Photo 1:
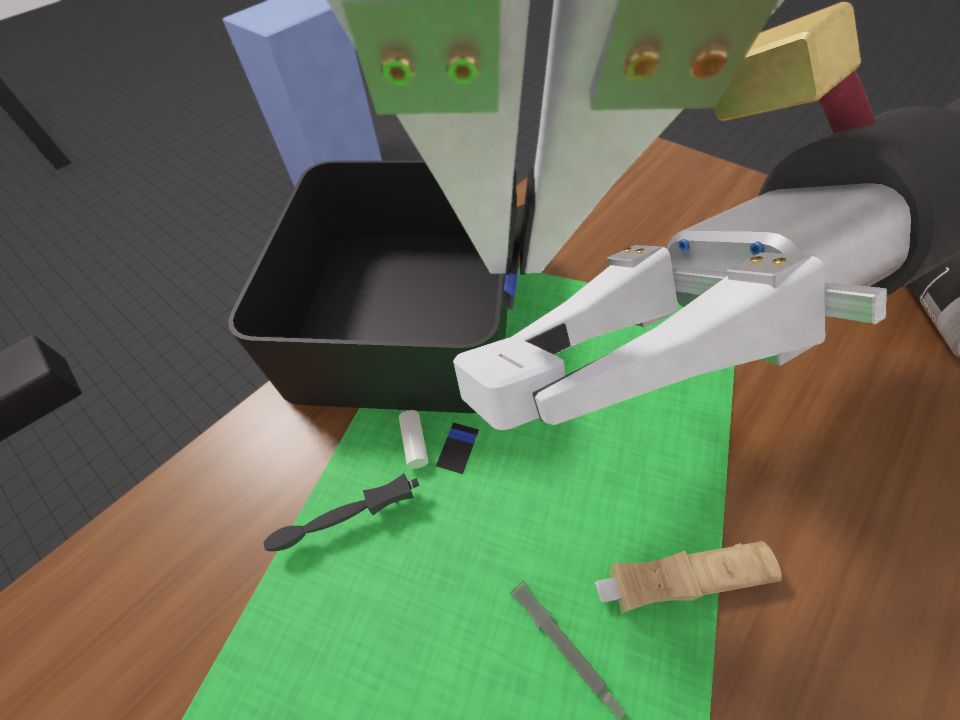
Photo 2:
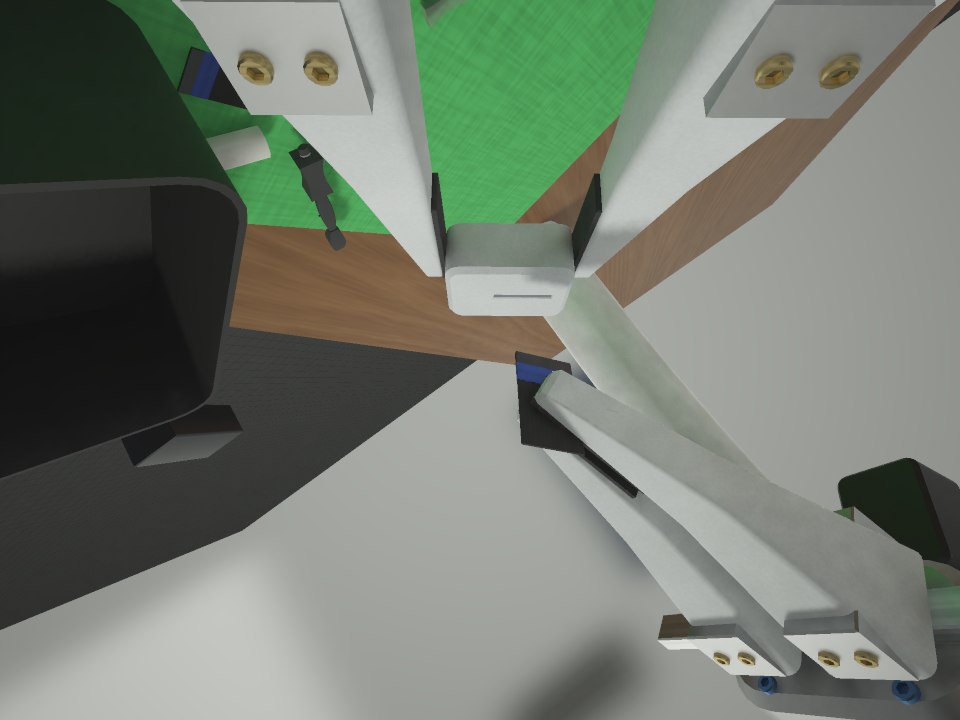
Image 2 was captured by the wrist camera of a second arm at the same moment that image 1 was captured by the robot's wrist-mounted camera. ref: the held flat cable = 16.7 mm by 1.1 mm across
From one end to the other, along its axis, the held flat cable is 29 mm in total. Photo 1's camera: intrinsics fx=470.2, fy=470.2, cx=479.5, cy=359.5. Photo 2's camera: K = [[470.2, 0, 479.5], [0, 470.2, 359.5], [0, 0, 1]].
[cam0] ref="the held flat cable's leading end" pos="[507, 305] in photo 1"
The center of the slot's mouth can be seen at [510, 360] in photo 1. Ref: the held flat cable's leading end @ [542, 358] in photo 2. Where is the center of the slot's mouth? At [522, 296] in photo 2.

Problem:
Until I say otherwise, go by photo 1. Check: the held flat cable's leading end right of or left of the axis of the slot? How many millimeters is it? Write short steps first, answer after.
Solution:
Tip at [507, 305], slot at [510, 360]
Gap along the axis ≈ 19.7 mm
Pushed straight in, it lands at [517, 364]
Its miss has a component of 5.7 px right
Scale that way ≈ 3.08 px/mm
Offset = 5.7 / 3.08 = 1.9 mm
Final answer: 1.9 mm right
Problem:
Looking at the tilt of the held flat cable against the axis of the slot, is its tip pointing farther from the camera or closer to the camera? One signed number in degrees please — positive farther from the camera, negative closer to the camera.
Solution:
-7
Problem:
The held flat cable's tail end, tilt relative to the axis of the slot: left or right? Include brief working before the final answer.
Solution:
Tip at [507, 305]
20 mm back along its center line: [516, 238]
If it were straight, that would be at [495, 239]
The difference has a component of 20.9 px right
At about 3.42 px/mm, that's 20.9 / 3.42 = 6.1 mm
Its tail end leans asin(6.1 / 20) = 18° that way, so its tip points left
Final answer: right
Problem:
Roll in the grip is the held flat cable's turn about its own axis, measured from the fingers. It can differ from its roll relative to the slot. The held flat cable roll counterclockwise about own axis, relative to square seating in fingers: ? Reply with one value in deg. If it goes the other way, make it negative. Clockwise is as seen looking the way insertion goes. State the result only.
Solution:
6
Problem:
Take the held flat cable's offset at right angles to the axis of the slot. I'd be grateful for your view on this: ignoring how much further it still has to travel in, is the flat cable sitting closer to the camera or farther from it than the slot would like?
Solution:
closer
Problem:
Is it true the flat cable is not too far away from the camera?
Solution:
Yes
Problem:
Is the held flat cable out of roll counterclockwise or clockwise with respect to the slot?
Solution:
clockwise
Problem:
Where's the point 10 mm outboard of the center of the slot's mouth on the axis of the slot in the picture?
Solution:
[505, 331]
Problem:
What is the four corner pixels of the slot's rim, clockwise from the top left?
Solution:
[497, 354], [501, 352], [525, 366], [520, 367]
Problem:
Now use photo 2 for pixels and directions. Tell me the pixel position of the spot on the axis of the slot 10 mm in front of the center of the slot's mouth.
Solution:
[523, 327]
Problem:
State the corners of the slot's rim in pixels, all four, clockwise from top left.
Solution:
[493, 295], [552, 295], [551, 298], [493, 297]
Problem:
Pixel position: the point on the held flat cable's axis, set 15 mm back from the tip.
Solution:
[548, 401]
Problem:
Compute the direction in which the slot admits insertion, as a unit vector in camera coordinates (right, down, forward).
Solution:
[0.01, -0.93, 0.37]
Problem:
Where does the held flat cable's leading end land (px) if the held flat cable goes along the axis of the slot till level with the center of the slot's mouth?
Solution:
[540, 297]
